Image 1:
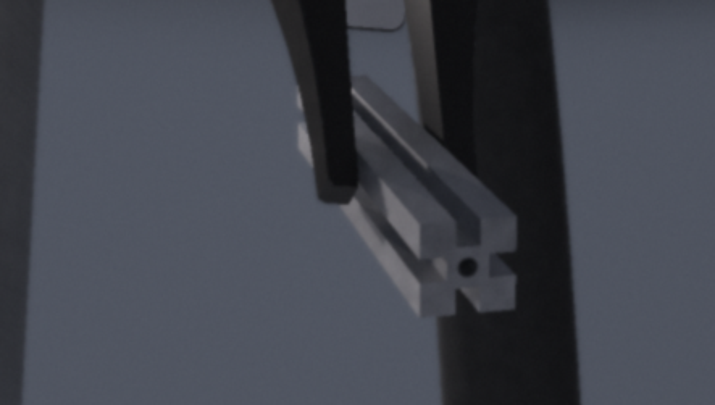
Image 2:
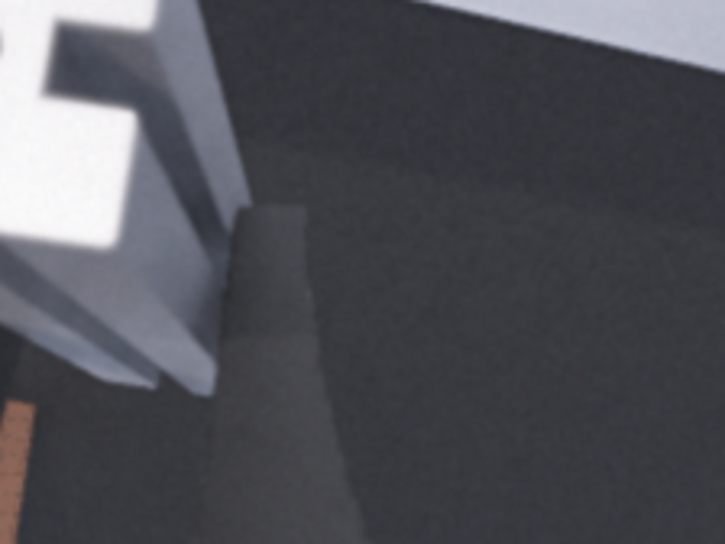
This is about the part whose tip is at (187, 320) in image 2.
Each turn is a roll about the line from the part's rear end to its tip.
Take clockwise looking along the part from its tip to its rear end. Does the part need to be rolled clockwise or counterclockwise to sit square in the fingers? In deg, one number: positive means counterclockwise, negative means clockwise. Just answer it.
-8
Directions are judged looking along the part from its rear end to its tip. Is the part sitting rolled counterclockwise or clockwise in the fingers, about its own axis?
Clockwise
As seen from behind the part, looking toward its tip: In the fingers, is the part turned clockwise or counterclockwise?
Clockwise
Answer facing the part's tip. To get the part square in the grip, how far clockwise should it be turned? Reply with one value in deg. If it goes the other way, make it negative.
8
